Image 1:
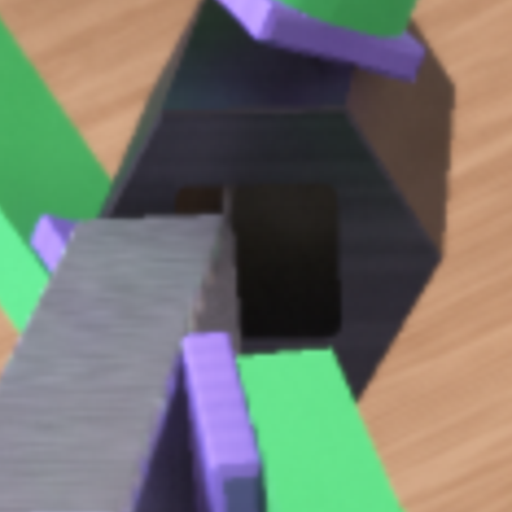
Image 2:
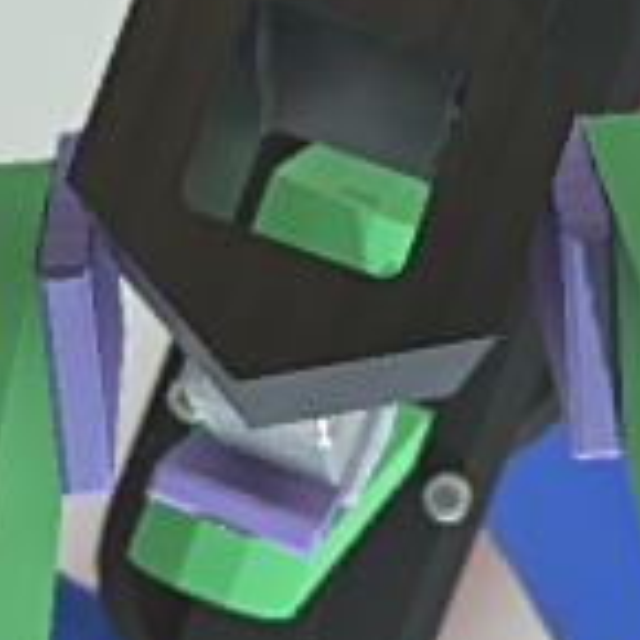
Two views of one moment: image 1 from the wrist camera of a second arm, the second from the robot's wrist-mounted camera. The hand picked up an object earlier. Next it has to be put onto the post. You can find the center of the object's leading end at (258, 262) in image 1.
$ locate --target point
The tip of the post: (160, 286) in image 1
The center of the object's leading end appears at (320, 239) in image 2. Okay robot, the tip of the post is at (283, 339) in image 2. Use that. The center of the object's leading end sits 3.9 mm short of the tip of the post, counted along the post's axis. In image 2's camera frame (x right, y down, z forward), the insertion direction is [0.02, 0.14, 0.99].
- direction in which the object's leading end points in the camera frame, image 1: [-0.16, 0.35, -0.92]
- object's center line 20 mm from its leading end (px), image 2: (322, 193)
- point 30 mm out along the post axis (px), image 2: (270, 278)
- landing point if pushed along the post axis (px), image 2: (321, 248)
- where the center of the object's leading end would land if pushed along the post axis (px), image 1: (252, 281)
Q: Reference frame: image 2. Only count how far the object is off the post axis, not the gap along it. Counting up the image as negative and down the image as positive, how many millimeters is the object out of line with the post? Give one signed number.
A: -5.2 mm
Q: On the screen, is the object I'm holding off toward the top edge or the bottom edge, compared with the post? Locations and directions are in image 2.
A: top
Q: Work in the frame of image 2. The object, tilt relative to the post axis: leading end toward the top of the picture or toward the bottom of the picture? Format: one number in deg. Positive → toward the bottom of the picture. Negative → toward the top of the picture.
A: -1
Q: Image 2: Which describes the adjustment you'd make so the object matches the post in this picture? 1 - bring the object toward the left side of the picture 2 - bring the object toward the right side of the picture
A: 1
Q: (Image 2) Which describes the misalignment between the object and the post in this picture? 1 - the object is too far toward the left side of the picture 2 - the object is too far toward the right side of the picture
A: 2
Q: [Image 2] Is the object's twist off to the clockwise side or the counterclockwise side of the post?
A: counterclockwise
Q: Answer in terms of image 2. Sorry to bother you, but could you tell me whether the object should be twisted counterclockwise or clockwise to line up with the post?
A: Clockwise
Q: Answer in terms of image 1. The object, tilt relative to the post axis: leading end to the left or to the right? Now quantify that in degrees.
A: 1 degree right
